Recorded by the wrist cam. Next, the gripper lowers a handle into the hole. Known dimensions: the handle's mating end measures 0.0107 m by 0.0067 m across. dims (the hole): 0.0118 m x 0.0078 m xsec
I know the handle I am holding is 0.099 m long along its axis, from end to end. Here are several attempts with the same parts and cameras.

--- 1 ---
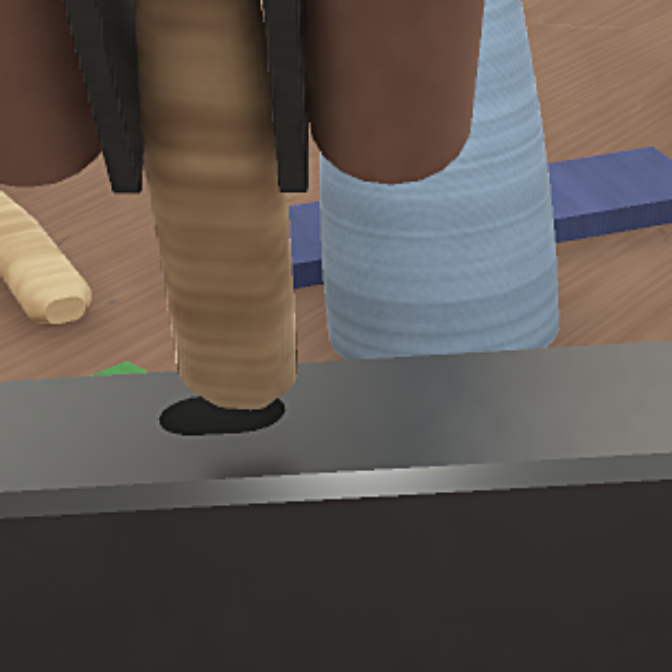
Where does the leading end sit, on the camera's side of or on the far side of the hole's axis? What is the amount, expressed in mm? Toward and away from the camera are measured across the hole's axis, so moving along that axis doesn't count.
camera's side, 3 mm
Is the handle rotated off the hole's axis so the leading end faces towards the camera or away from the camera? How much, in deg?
away, 32.9°
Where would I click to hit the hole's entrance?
(222, 414)
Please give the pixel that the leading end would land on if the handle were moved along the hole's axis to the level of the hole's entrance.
(244, 427)

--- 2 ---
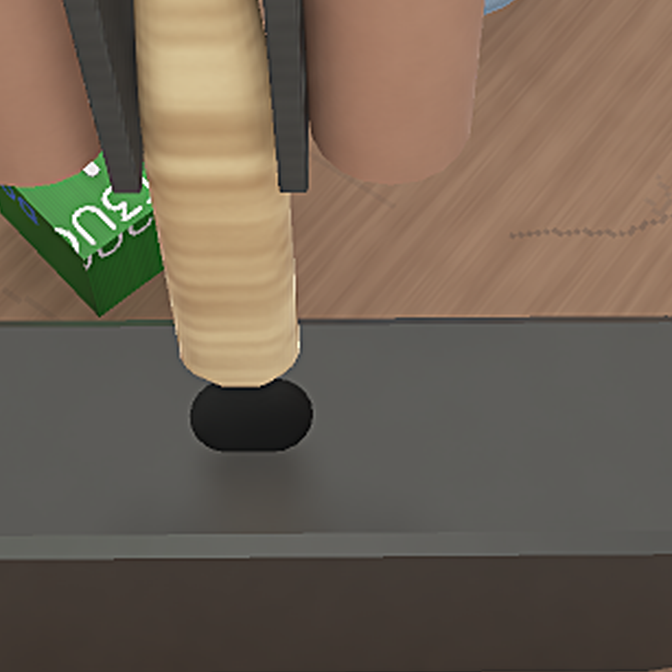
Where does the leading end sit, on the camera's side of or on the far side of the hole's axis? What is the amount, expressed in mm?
0 mm
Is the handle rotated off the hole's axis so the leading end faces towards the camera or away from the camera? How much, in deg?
towards, 0.1°
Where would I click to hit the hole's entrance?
(251, 414)
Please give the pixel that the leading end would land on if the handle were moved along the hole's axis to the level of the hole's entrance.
(248, 412)
